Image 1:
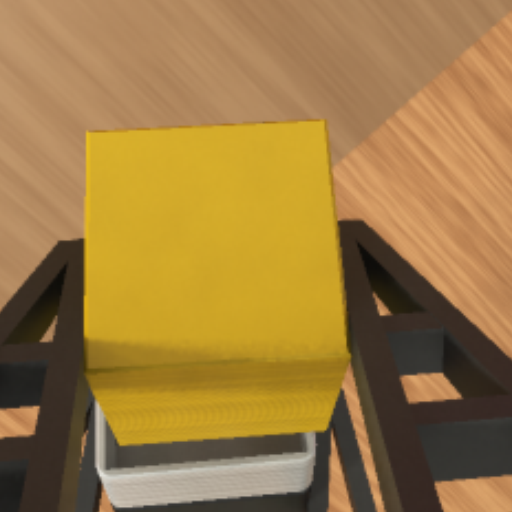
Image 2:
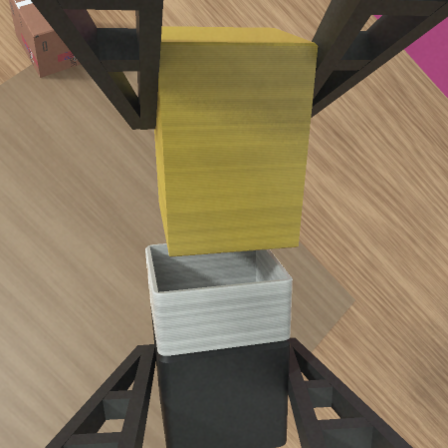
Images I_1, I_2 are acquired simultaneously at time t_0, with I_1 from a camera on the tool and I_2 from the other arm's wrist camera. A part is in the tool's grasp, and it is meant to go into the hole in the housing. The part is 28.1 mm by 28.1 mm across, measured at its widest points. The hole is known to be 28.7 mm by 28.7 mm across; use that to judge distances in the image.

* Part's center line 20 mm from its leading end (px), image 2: (224, 140)
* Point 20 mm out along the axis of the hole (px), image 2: (210, 178)

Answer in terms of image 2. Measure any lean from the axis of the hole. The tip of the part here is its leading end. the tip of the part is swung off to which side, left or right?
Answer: left
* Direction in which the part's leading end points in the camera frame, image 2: [-0.03, 0.85, 0.53]
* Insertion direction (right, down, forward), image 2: [0.01, 0.91, 0.42]

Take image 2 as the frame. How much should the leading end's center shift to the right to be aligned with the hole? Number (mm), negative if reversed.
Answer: -2.7

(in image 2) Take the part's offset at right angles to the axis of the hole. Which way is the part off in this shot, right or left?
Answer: It's off to the right.

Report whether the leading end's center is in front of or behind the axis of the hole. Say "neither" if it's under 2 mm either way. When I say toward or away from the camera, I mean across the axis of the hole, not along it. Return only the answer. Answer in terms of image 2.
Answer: neither

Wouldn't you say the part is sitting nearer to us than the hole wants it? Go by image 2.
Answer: No
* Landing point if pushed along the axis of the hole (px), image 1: (220, 360)
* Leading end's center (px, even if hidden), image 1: (218, 337)
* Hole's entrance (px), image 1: (202, 363)
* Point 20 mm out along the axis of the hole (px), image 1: (195, 307)
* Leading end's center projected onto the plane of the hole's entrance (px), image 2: (224, 259)
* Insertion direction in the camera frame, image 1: [-0.02, 0.58, 0.81]

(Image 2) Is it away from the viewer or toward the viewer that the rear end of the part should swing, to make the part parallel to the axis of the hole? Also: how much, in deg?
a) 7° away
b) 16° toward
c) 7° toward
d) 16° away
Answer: a
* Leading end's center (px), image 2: (223, 225)
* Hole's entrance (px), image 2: (213, 260)

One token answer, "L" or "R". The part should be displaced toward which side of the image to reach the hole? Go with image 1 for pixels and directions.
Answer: L
